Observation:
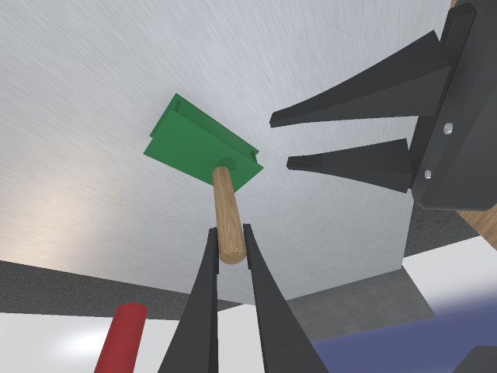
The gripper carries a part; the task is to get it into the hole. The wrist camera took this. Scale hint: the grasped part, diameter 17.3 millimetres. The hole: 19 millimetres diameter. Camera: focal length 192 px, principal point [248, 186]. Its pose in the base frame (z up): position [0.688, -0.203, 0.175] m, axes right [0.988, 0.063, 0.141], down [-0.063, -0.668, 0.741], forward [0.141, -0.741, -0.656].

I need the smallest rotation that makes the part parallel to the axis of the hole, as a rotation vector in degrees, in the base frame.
[11, -3, 0]
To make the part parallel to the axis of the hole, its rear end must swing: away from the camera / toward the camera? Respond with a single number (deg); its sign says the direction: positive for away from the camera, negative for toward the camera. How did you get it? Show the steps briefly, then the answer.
Leading end at [221, 172]
50 mm back along its center line: [226, 207]
If it were straight, that would be at [223, 214]
The difference has a component of 6.4 px toward the camera
At about 0.71 px/mm, that's 6.4 / 0.71 = 9.0 mm
Its rear end leans asin(9.0 / 50) = 10° that way, so its leading end points away from the camera
Final answer: 10
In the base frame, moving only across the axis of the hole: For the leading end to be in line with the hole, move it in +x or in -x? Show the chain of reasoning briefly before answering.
Move right ≈ 6.3 mm, along [1.00, 0.03, 0.00]
Move away from the camera ≈ -5.9 mm, along [0.03, -1.00, 0.00]
x: 6.3 × 1.0 + -5.9 × 0.03 = 6.1 mm
Final answer: +x
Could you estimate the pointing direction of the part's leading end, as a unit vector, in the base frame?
[-0.04, -0.18, -0.98]
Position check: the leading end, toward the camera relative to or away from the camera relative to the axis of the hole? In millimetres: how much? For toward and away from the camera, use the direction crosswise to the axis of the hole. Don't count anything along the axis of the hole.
away, 5.9 mm
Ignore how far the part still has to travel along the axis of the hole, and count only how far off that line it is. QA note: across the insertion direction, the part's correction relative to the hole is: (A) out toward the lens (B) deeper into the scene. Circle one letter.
A
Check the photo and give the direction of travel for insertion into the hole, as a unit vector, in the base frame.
[0.00, 0.00, -1.00]
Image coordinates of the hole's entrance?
[226, 164]
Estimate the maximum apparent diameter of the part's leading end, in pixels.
14 px
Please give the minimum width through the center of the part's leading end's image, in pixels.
11 px
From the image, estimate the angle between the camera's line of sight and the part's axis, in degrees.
34 deg
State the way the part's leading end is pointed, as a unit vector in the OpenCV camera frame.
[-0.19, -0.60, 0.77]
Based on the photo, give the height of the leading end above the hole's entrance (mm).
5.0 mm
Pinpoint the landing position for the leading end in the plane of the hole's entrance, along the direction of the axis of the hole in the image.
[220, 169]
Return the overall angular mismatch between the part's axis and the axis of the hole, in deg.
11 deg
